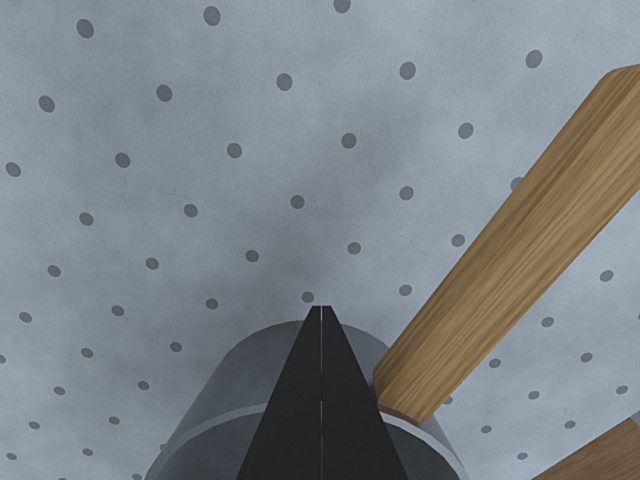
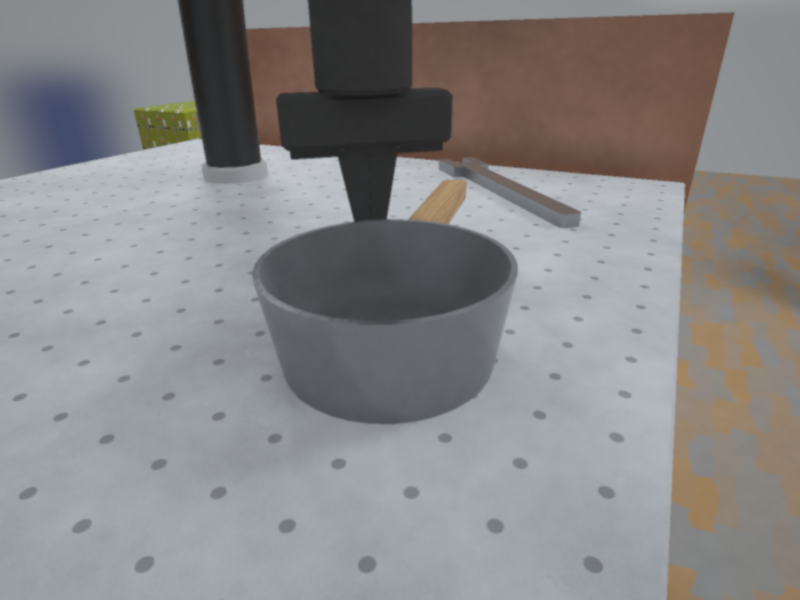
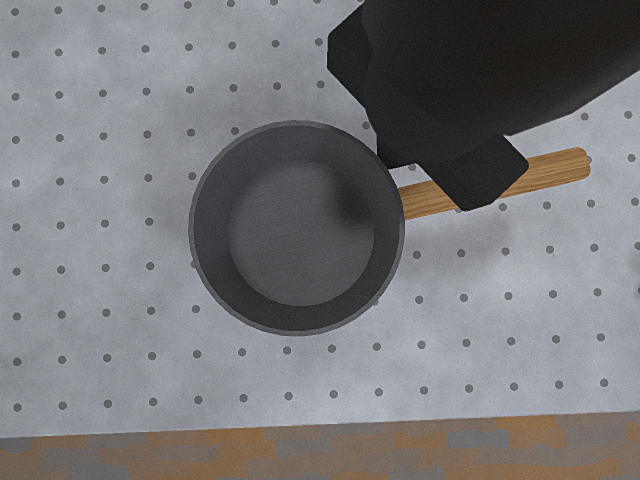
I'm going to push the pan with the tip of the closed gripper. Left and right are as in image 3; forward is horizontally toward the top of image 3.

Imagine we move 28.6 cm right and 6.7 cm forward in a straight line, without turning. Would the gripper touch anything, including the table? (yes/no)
no
